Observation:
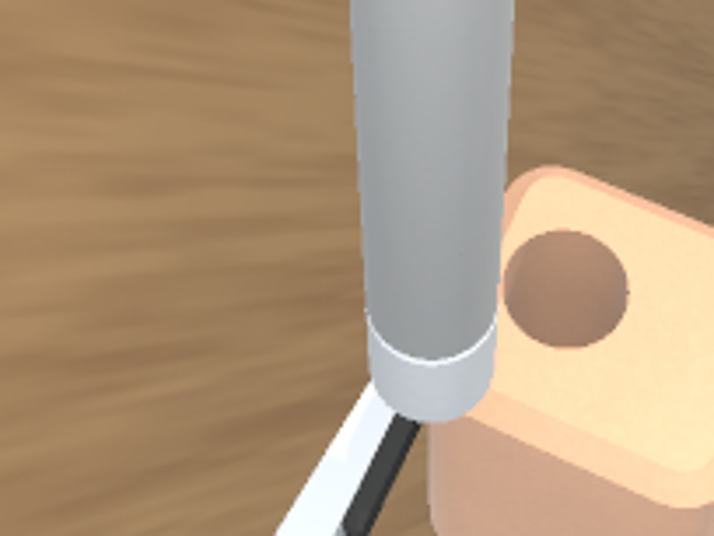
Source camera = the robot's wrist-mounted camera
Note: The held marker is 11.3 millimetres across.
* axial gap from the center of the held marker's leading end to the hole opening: 0.26 cm
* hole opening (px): (565, 288)
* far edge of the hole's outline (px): (567, 229)
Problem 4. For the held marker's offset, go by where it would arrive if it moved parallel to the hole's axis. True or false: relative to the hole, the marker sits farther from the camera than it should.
False
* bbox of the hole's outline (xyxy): [501, 229, 629, 349]
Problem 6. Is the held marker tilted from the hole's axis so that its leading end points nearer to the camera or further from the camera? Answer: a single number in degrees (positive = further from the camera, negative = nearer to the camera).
-0.1
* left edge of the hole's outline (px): (501, 284)
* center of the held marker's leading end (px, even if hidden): (432, 365)
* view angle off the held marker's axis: 24.0 degrees
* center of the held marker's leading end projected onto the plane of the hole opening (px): (432, 378)
